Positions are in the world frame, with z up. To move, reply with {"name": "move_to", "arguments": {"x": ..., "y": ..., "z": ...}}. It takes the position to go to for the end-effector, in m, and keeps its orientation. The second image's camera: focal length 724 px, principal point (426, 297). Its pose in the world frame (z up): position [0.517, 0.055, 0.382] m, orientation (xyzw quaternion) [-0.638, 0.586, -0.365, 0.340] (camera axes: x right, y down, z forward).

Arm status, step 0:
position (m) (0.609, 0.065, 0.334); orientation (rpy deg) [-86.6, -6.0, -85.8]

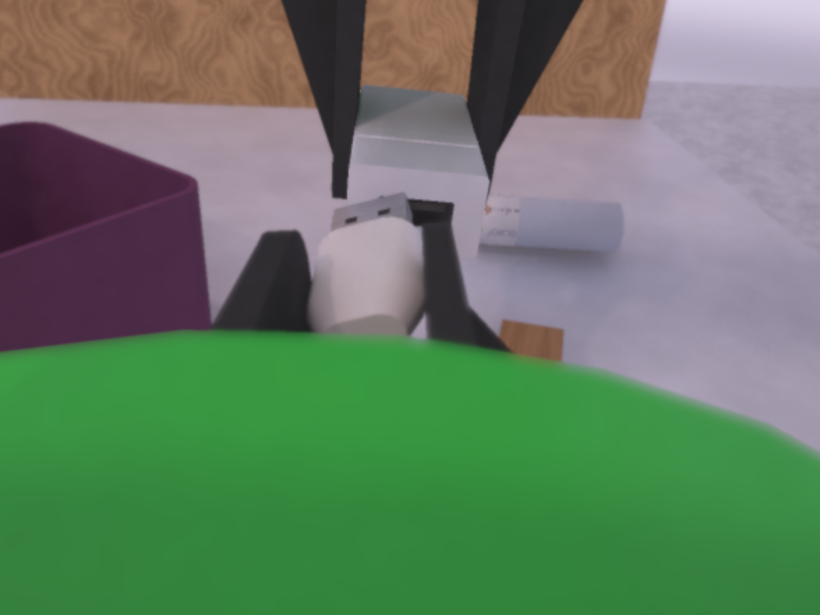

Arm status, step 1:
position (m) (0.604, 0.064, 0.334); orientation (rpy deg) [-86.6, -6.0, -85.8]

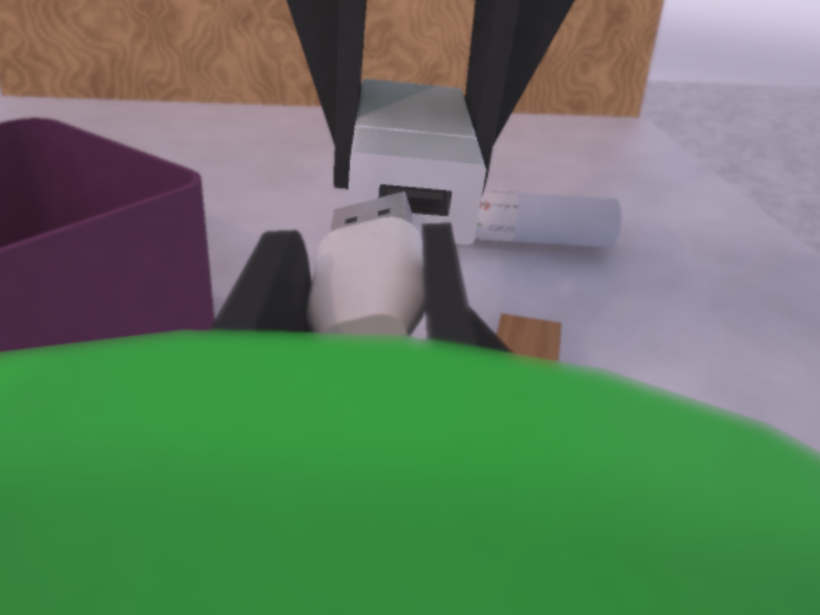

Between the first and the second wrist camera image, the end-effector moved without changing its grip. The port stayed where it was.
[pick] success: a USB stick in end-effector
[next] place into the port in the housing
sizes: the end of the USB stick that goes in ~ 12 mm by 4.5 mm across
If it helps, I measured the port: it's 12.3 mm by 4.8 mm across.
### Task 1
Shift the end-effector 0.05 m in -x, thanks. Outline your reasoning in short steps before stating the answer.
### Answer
Now at (0.604, 0.064, 0.334)
Move by (-0.050, 0.000, 0.000)
x: 0.604 - 0.050 = 0.554
y: 0.064 + 0.000 = 0.064
z: 0.334 + 0.000 = 0.334
Answer: {"name": "move_to", "arguments": {"x": 0.554, "y": 0.064, "z": 0.334}}
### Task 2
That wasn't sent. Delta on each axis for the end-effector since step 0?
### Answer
(-0.005, -0.001, 0.000)
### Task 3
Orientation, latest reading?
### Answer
[-86.6, -6.0, -85.8]
